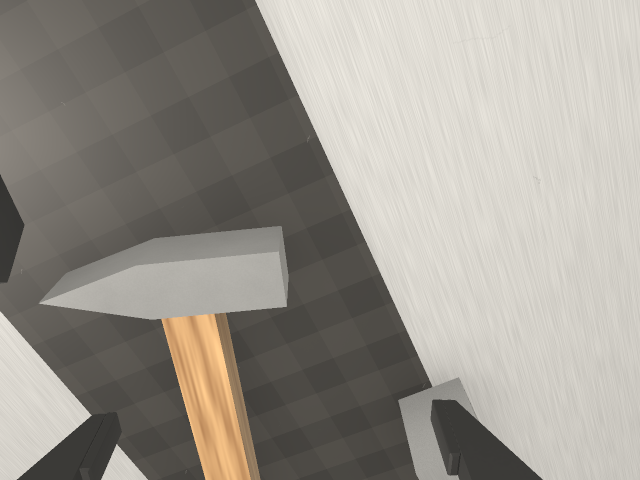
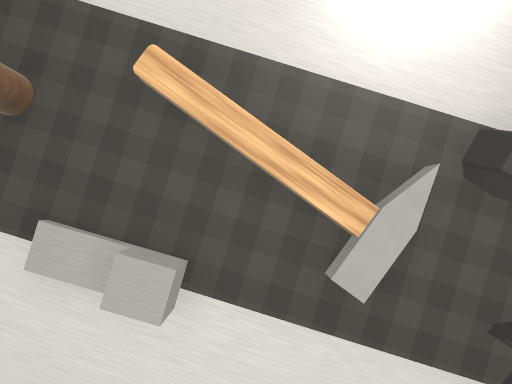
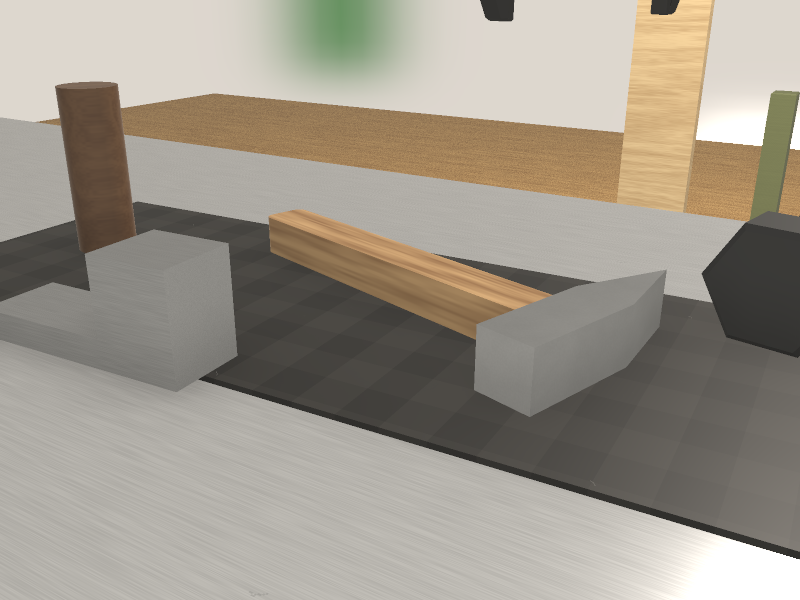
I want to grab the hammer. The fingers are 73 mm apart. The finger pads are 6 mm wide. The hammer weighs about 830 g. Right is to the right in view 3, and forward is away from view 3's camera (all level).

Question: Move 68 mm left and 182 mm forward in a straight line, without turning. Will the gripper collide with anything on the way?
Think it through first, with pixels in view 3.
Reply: Path of the gripper's tip: (587, 17) to (384, 1)
Height above the table: 156 mm to 156 mm
Nothing is in the way.
Answer: No.
